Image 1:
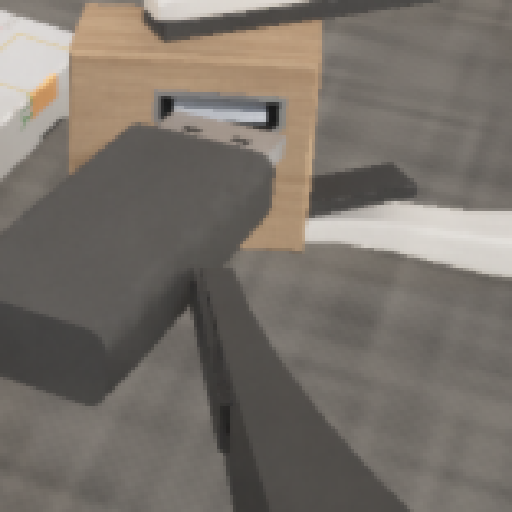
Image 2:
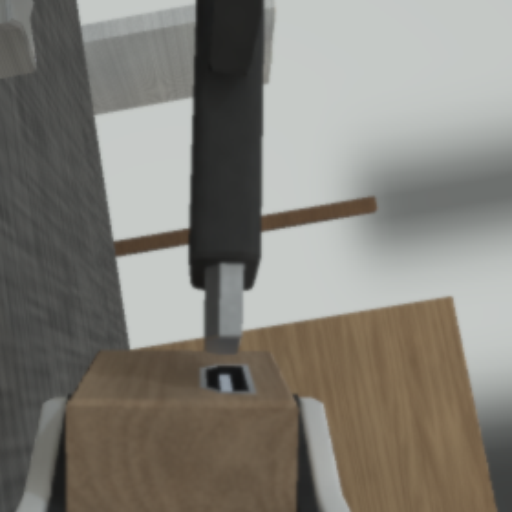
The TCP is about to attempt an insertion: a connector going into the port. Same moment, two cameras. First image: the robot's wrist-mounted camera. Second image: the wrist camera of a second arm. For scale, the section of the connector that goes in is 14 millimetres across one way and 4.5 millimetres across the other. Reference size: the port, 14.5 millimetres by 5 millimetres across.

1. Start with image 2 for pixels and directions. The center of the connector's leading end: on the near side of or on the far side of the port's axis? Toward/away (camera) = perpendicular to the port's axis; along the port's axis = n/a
Near side
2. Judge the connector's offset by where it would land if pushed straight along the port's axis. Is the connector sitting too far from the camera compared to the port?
No
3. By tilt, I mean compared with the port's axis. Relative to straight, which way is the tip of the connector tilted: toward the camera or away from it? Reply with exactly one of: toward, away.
toward
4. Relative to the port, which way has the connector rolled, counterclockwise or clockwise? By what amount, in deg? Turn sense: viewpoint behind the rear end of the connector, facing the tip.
Clockwise, 1 degree
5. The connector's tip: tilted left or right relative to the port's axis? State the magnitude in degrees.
0 degrees
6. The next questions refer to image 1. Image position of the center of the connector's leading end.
(229, 139)
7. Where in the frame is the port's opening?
(218, 118)
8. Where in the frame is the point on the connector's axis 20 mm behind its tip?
(157, 209)
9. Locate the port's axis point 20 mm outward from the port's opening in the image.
(207, 196)
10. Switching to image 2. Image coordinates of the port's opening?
(225, 378)
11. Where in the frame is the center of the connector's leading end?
(221, 346)
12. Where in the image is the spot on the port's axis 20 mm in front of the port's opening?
(228, 218)
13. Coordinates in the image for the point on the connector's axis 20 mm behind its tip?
(225, 192)
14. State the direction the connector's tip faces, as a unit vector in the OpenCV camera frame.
[-0.03, 0.98, -0.20]
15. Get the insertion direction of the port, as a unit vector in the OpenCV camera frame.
[-0.01, 0.99, 0.14]
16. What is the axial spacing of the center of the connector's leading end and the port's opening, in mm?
4.3 mm
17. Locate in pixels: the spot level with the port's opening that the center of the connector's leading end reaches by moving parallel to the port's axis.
(221, 380)
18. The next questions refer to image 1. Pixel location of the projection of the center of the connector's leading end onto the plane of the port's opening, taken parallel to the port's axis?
(230, 123)
